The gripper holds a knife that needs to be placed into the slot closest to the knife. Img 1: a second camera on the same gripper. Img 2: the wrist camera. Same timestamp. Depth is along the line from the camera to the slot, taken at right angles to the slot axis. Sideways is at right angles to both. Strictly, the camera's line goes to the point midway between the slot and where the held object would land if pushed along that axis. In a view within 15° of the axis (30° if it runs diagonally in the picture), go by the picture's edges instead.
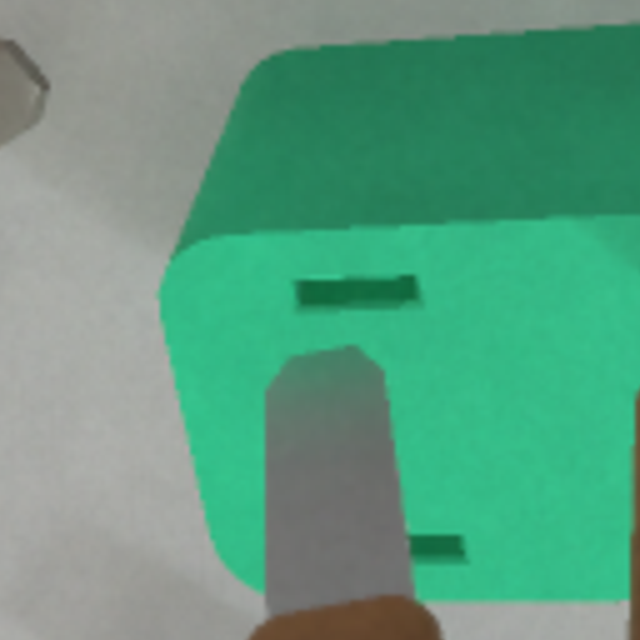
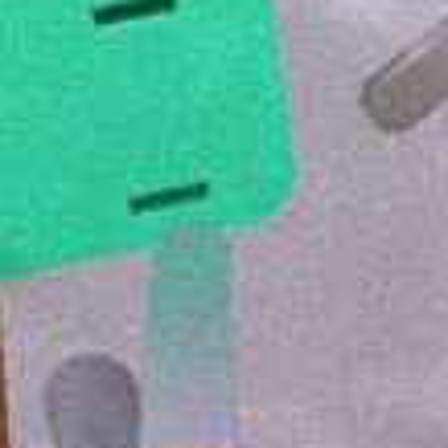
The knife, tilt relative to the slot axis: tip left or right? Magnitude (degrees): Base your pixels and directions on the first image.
8 degrees left

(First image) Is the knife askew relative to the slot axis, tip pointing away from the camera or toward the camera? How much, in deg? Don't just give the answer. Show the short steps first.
Tip at (322, 354)
30 mm back along its center line: (333, 498)
If it were straight, that would be at (270, 552)
The difference has a component of 61.3 px toward the camera
At about 8.62 px/mm, that's 61.3 / 8.62 = 7.1 mm
Its back end leans asin(7.1 / 30) = 14° that way, so its tip points away from the camera
Answer: 14 degrees away

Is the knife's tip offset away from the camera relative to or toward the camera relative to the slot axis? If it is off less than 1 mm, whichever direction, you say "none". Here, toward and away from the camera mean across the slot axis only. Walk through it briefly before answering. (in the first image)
The first image: tip at (322, 354), slot at (354, 293)
The second image: tip at (191, 223), slot at (170, 199)
Let g be the gap along the axis, d the offset away from the first image's camera, and s the offset to the right in the first image
s ≈ -1.7 mm
In the first image it looks 6.9 mm out along the axis: 0.58 g + 0.81 d + 0.01 s = 6.9
In the second image it looks 5.1 mm out along the axis: 0.41 g - 0.75 d - 0.51 s = 5.1
Solving: g = 11.2 mm, d = 0.5 mm
Answer: none
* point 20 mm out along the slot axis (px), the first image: (326, 407)
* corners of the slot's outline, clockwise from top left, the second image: (129, 200), (207, 183), (210, 199), (133, 216)
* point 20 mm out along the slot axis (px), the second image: (191, 247)
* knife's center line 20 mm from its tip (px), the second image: (190, 299)
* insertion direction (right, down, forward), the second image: [-0.13, -0.29, 0.95]
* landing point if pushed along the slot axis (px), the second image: (180, 198)
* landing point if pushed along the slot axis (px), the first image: (339, 293)
